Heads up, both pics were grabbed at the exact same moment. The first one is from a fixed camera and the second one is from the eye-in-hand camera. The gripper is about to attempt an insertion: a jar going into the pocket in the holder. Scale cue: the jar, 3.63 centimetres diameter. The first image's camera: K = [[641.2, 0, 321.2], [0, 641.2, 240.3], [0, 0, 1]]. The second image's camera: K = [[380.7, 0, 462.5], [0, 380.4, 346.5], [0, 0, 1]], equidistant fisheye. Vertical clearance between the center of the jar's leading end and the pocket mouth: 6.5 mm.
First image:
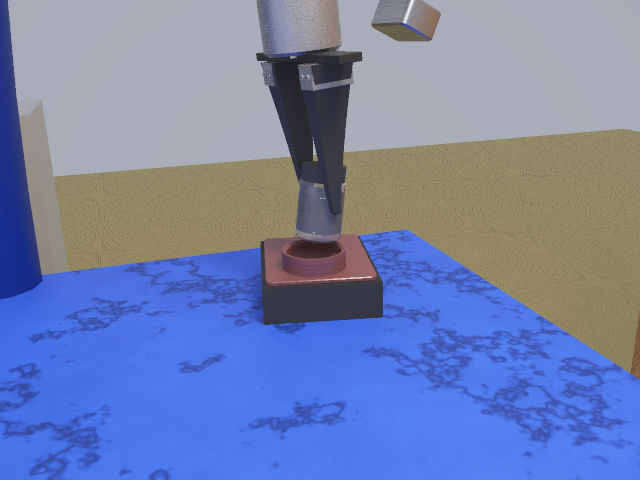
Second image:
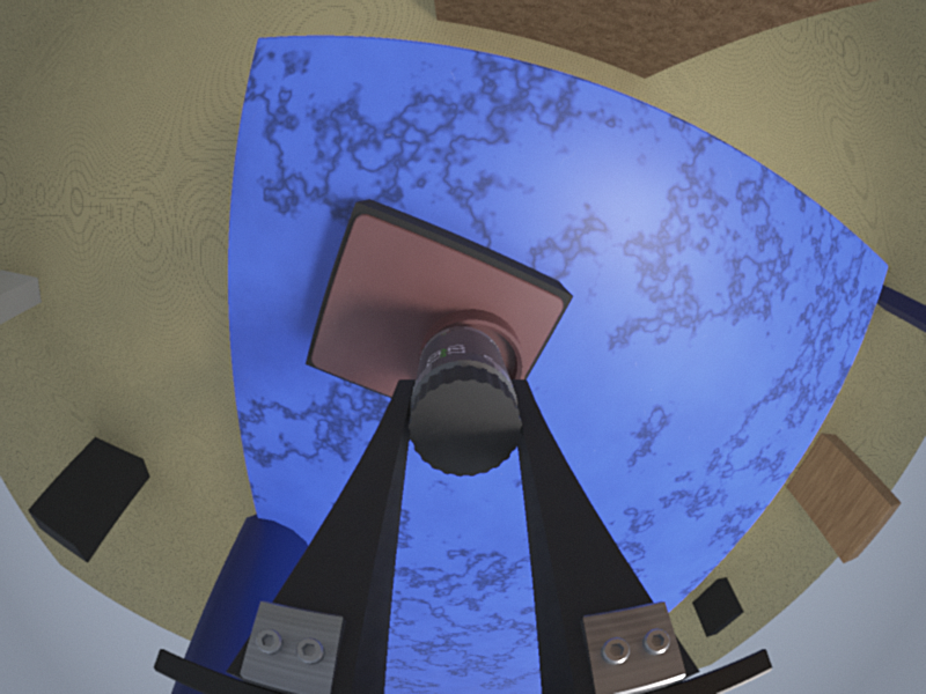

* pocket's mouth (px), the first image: (313, 248)
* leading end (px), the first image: (317, 237)
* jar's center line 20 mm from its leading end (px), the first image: (319, 213)
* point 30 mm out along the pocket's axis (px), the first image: (312, 211)
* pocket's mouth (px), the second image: (472, 370)
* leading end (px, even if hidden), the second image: (461, 364)
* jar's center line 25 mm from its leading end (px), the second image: (462, 387)
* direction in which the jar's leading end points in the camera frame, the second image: [-0.03, -0.30, 0.95]
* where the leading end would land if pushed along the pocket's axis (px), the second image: (460, 358)
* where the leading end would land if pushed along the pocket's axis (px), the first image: (317, 245)

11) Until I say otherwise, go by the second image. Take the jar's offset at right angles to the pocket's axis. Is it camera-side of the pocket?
Yes.

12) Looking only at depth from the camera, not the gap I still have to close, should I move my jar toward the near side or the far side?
Toward the far side.

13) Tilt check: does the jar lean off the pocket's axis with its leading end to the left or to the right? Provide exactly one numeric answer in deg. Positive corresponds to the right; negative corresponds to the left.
-1

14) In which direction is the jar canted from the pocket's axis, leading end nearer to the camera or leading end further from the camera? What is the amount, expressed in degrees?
7 degrees further

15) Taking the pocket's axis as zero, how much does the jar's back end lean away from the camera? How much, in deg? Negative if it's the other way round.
-7

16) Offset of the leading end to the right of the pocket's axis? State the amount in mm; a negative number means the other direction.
-5

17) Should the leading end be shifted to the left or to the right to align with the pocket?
right

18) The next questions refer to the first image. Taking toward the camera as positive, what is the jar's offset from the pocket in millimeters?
-8 mm

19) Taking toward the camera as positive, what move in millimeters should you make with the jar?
8 mm

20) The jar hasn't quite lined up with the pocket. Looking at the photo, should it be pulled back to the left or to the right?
It should be pulled back to the left.
